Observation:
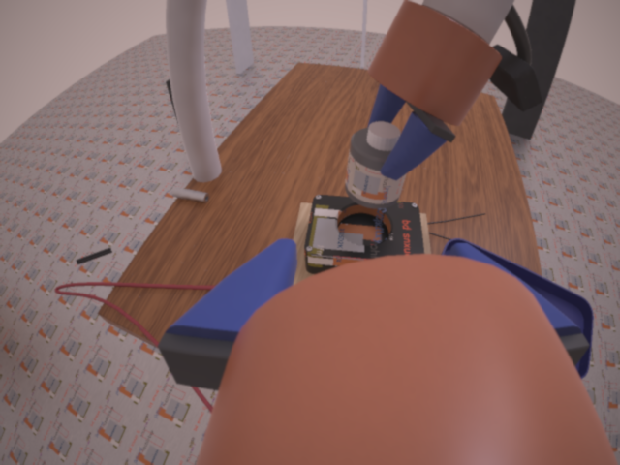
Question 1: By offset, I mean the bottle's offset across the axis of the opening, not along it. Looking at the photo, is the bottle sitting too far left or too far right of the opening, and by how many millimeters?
Too far right, 3.1 mm
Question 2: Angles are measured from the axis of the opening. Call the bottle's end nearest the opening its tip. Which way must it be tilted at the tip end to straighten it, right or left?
right
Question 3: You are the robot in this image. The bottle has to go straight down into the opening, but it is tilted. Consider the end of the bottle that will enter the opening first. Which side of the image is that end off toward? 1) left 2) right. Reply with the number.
1
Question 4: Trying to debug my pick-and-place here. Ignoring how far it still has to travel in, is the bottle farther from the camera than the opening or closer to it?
Farther
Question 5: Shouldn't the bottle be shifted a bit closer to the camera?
Yes
